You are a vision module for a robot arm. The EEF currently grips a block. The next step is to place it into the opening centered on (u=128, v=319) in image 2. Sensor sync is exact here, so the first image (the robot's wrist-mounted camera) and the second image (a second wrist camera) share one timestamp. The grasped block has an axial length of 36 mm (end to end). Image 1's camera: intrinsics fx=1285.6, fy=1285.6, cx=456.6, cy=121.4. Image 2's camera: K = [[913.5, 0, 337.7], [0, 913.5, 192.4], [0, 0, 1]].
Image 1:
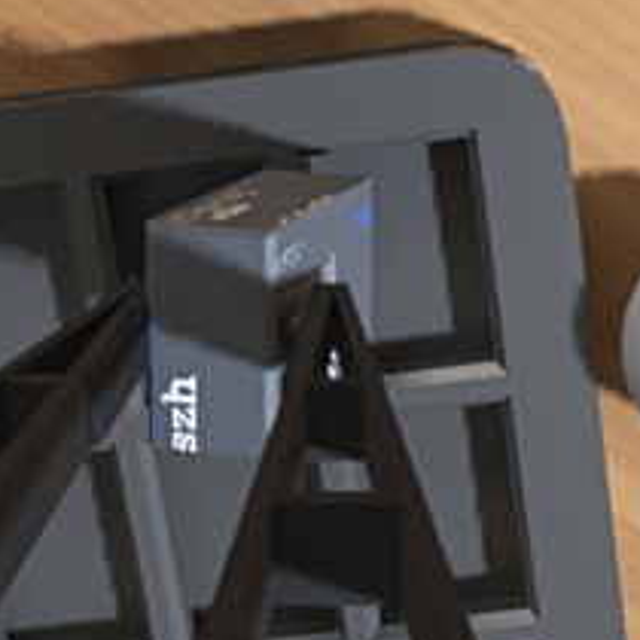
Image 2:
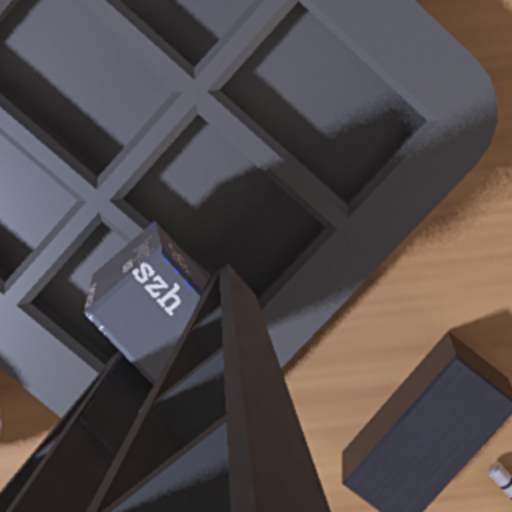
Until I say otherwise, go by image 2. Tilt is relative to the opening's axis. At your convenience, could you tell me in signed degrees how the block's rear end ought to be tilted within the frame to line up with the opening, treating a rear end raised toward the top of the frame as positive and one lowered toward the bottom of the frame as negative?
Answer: -6°
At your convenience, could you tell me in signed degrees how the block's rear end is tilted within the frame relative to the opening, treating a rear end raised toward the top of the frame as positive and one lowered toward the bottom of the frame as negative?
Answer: +6°
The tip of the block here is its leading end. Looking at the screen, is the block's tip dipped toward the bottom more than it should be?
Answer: Yes
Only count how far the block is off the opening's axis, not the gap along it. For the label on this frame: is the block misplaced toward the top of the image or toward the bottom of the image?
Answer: Top
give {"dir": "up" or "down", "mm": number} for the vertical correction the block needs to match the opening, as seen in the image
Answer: {"dir": "down", "mm": 6.0}
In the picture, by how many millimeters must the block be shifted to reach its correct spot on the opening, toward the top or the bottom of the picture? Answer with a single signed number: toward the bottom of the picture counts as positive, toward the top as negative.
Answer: +6.0 mm
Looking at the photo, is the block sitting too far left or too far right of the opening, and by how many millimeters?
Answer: Too far right, 9.1 mm
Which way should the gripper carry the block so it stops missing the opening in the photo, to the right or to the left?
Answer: It should carry it to the left.
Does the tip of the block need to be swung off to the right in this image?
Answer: Yes.
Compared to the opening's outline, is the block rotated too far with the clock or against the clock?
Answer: with
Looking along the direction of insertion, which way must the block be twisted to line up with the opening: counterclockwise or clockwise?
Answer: counterclockwise
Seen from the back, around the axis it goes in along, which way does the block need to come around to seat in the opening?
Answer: Counterclockwise
